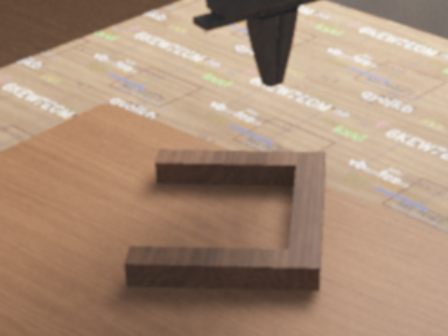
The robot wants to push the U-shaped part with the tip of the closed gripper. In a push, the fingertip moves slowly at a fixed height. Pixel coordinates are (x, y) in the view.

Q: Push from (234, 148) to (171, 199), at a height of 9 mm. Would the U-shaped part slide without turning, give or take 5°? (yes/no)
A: no
